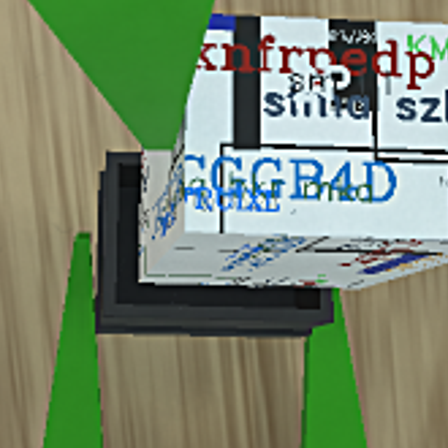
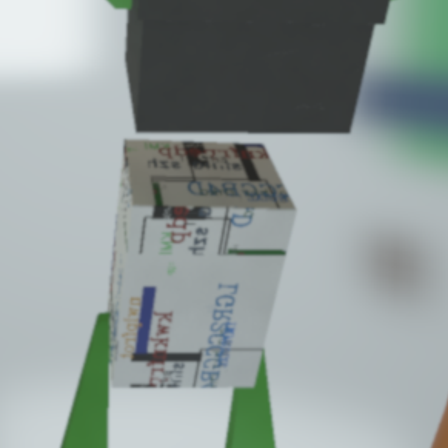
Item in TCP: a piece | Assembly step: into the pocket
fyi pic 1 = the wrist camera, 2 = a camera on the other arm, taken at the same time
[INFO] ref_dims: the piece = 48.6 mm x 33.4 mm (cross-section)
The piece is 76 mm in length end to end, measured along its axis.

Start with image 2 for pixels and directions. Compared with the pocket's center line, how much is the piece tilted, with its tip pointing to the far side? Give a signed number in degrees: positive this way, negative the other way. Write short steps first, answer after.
Tip at (204, 171)
50 mm back along its center line: (184, 290)
If it were straight, that would be at (190, 289)
The difference has a component of 1.3 px to the near side
At about 2.31 px/mm, that's 1.3 / 2.31 = 0.6 mm
Its tail end leans asin(0.6 / 50) = 1° that way, so its tip points to the far side
Answer: 1
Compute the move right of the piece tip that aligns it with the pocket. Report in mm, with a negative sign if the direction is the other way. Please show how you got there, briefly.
Tip at (204, 171), pocket at (225, 94)
Gap along the axis ≈ 28.7 mm
Pushed straight in, it lands at (214, 91)
Its miss has a component of 11.9 px left
Scale that way ≈ 3.44 px/mm
Offset = 11.9 / 3.44 = 3.5 mm
Answer: 3.5
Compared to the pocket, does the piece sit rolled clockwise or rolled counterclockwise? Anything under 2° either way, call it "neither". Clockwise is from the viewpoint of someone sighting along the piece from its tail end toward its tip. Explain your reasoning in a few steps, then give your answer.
Across its tip, its midline runs from (127, 169) to (279, 173)
Matched to the pocket, that would run from (127, 169) to (279, 173)
So it's rolled about 0°
Answer: neither
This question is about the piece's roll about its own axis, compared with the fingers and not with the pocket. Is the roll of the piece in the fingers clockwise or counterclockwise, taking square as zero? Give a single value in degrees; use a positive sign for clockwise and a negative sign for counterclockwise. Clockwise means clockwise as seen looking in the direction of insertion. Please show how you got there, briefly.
Across its tip, its midline runs from (127, 169) to (279, 173)
Square in the fingers, that would run from (127, 169) to (279, 173)
So it's rolled about 0°
Answer: 0
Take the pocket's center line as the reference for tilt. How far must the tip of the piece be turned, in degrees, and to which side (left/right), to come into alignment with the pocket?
2 degrees, left
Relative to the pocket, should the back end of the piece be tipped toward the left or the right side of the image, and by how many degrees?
Toward the right side, 2 degrees
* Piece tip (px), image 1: (249, 210)
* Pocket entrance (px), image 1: (218, 235)
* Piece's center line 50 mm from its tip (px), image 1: (305, 163)
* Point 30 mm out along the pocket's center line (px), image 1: (235, 216)
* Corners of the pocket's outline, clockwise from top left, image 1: (118, 163), (318, 168), (321, 309), (115, 304)
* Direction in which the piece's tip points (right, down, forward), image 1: [-0.06, 0.19, 0.98]
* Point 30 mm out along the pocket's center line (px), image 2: (214, 177)
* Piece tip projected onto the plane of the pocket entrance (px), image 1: (231, 230)
